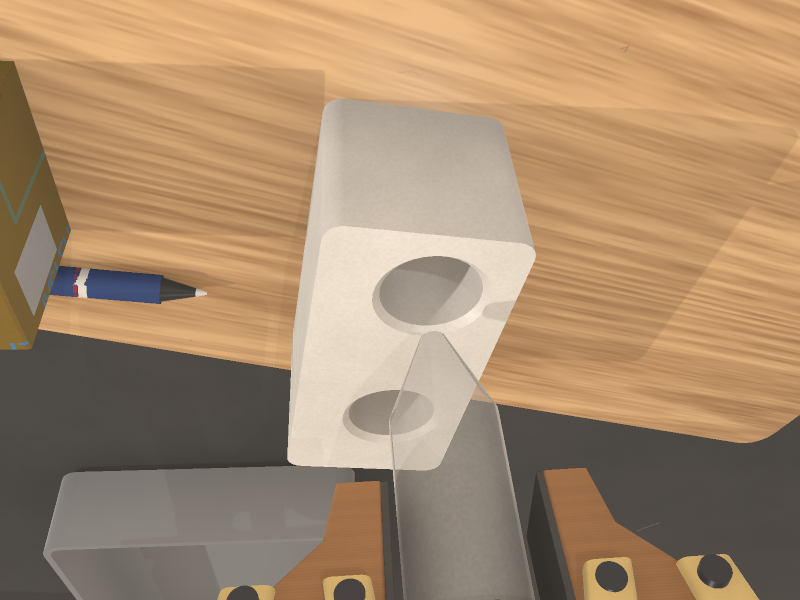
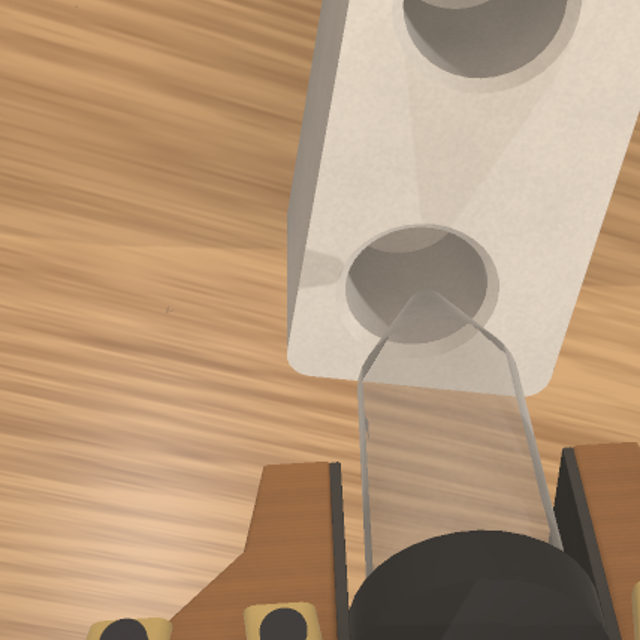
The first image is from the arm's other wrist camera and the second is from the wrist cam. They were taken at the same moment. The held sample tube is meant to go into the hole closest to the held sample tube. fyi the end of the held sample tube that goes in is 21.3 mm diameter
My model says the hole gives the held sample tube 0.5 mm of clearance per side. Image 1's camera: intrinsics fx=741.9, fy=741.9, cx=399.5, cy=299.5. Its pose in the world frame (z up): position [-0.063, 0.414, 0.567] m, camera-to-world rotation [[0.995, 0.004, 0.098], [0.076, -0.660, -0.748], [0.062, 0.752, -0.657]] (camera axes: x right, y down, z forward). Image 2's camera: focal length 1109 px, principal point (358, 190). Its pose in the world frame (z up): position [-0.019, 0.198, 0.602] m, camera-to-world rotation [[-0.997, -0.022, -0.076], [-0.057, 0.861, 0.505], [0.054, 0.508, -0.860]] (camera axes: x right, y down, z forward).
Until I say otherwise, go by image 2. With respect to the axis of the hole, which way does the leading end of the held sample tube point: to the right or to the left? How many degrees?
1° right
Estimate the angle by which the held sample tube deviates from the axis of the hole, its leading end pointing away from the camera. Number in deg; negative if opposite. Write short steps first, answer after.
Leading end at (426, 305)
50 mm back along its center line: (465, 570)
If it were straight, that would be at (475, 583)
The difference has a component of 14.1 px nearer to the camera
At about 6.34 px/mm, that's 14.1 / 6.34 = 2.2 mm
Its back end leans asin(2.2 / 50) = 3° that way, so its leading end points further from the camera
Final answer: 3
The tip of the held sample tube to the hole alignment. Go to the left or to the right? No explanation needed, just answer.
left
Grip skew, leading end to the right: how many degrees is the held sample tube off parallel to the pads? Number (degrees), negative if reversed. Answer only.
1
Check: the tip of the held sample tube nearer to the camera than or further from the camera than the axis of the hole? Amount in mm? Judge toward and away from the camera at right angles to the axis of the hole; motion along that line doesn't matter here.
3.6 mm nearer
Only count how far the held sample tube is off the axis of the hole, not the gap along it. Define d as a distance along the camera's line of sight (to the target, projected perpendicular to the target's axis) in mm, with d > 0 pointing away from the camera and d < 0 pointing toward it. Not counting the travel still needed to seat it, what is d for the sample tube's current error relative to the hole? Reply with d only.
-3.6
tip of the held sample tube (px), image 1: (432, 338)
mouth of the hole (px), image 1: (431, 298)
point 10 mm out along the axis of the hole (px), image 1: (436, 335)
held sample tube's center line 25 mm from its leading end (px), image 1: (447, 446)
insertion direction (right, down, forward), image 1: [-0.06, -0.75, 0.66]
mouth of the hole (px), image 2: (417, 293)
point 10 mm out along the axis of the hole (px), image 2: (424, 333)
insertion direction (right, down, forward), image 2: [-0.05, -0.51, 0.86]
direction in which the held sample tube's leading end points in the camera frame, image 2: [-0.03, -0.47, 0.88]
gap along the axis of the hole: 8.0 mm
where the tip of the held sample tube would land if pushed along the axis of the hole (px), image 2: (420, 273)
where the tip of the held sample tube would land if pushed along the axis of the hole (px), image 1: (429, 309)
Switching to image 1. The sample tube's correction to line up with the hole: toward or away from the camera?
Toward
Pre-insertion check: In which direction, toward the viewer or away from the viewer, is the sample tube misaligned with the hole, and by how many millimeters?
Away from the viewer, 3.6 mm
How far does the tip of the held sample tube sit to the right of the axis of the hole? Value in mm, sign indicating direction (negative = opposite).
-0.8
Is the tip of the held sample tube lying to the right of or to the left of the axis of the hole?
left
